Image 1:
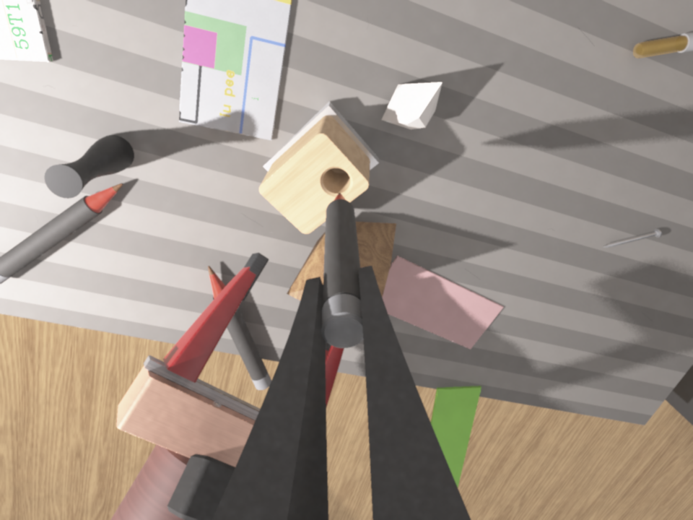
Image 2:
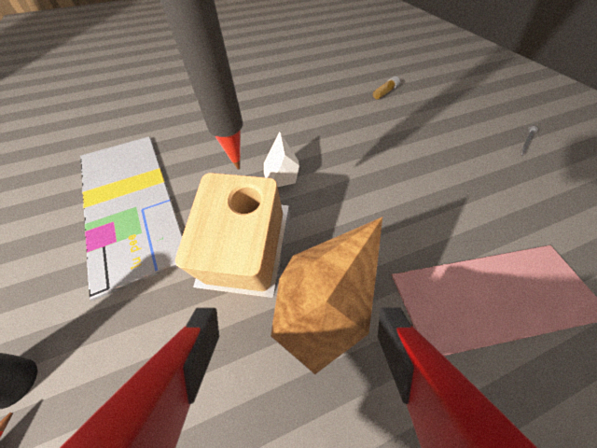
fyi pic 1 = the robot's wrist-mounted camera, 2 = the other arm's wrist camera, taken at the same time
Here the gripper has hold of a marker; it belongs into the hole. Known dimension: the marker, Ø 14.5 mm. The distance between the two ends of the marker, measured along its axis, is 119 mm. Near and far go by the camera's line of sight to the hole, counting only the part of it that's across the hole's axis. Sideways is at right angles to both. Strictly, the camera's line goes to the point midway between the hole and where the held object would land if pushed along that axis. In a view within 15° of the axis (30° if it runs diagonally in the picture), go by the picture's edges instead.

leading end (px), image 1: (339, 193)
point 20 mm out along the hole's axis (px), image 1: (333, 196)
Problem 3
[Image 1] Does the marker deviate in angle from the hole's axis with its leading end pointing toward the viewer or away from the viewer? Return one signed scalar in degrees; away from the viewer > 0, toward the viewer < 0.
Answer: 6
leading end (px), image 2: (238, 168)
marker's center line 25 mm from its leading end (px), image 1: (340, 211)
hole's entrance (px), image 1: (336, 182)
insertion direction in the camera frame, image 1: [0.07, -0.57, 0.82]
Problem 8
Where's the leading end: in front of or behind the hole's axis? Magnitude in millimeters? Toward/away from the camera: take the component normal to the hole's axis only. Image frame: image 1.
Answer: 3.4 mm in front
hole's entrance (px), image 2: (245, 198)
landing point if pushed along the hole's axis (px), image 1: (342, 177)
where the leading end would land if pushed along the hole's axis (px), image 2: (247, 191)
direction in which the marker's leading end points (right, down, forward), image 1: [-0.03, -0.50, 0.87]
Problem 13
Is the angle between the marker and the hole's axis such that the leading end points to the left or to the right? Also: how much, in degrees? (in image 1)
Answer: 4° left
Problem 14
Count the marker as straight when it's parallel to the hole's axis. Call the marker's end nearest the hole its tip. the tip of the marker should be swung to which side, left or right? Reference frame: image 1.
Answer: right
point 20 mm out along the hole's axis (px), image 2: (236, 178)
